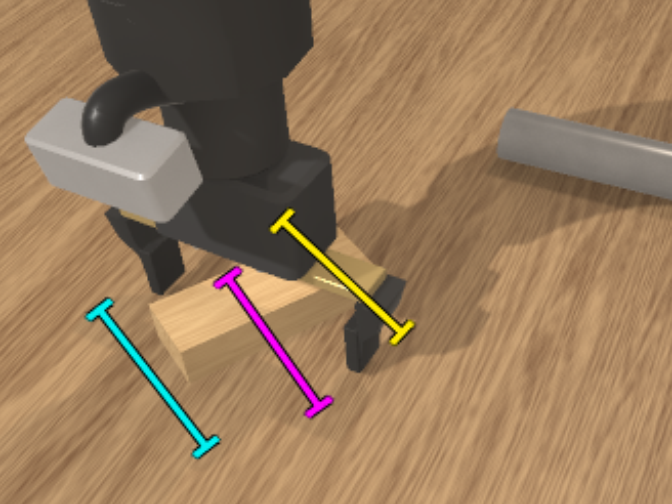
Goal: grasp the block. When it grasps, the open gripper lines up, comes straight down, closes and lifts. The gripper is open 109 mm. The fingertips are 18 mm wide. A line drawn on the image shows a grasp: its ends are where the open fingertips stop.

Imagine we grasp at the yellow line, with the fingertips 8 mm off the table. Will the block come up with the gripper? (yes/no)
yes
